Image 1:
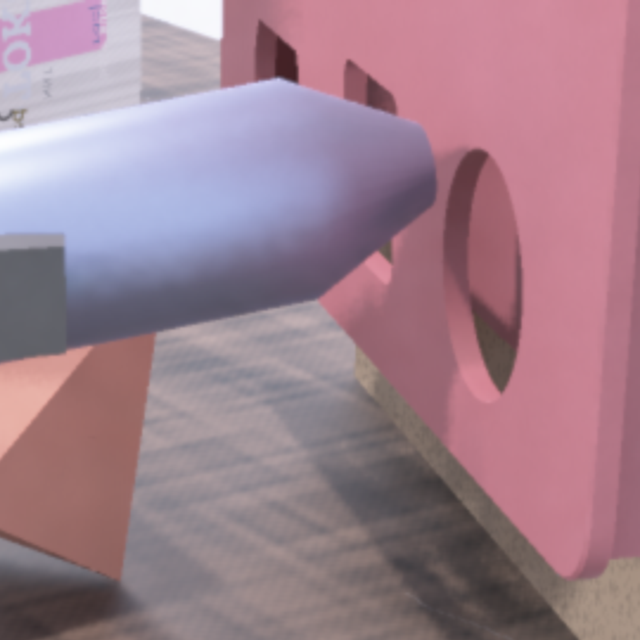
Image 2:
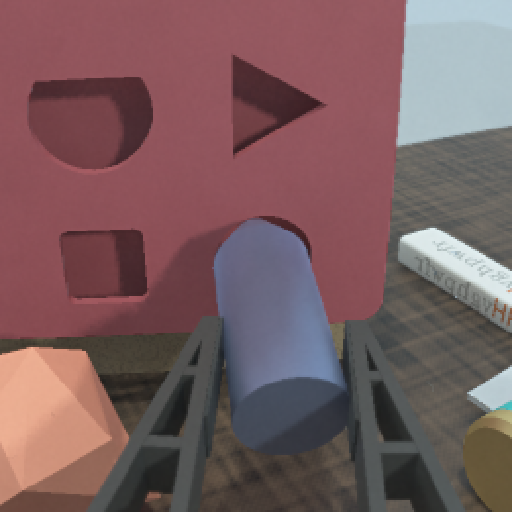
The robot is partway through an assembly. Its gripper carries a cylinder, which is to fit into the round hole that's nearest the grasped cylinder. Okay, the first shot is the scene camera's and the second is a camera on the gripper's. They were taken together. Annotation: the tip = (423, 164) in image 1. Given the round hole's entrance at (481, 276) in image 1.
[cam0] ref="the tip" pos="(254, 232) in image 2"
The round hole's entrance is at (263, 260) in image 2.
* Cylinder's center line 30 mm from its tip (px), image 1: (133, 222)
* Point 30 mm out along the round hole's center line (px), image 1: (191, 294)
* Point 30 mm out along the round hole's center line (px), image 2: (280, 324)
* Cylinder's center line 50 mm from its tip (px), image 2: (284, 380)
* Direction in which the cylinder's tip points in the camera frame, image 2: [-0.14, -0.53, 0.84]
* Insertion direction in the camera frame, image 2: [-0.13, -0.41, 0.90]
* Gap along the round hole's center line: 5.6 mm
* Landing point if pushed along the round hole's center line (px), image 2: (252, 222)
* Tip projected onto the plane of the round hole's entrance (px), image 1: (477, 161)
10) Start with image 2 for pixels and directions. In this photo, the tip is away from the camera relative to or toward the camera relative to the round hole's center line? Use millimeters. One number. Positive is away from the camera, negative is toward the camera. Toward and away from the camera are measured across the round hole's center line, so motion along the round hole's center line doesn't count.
-11.4
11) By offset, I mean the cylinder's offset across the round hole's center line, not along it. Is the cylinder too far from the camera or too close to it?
Too close to the camera, by 11.4 mm.
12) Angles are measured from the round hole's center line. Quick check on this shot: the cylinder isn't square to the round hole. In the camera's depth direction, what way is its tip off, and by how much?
Toward the camera, 7.7°
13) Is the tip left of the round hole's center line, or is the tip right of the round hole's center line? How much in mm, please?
Left, 0.6 mm
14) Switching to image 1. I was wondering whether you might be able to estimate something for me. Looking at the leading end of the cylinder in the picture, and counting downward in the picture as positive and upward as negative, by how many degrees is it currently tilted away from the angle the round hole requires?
-7.6°
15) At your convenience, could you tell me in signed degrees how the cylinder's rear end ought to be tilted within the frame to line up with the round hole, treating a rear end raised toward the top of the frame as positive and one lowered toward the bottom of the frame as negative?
+7.6°
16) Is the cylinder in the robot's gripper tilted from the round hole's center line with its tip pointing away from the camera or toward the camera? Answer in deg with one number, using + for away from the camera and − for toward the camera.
-1.9
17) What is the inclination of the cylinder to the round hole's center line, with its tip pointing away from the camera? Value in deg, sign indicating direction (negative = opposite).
-1.9
